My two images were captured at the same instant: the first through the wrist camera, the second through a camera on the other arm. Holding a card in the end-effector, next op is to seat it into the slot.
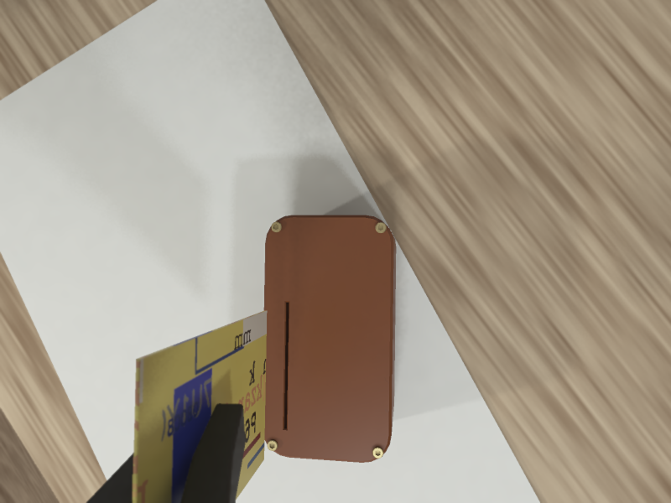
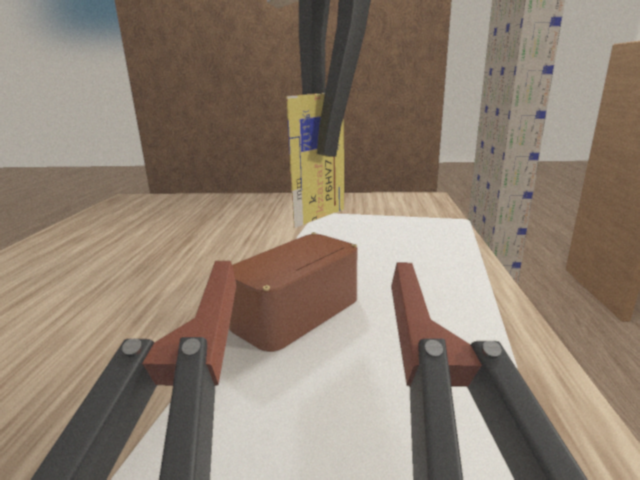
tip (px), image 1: (264, 384)
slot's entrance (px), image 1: (286, 365)
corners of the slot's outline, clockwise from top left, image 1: (285, 304), (288, 304), (286, 426), (283, 426)
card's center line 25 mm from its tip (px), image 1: (241, 405)
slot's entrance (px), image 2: (321, 258)
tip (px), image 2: (320, 218)
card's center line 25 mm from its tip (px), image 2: (319, 184)
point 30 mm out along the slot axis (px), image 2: (320, 220)
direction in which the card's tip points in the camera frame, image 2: [0.03, 0.93, 0.36]
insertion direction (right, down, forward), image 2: [0.03, 0.93, 0.37]
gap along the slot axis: 31.9 mm
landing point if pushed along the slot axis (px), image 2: (321, 258)
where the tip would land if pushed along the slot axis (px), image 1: (286, 365)
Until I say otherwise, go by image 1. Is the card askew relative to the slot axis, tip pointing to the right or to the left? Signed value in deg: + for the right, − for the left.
0
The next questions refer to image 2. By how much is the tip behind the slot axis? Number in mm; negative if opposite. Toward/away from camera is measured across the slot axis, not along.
0.0
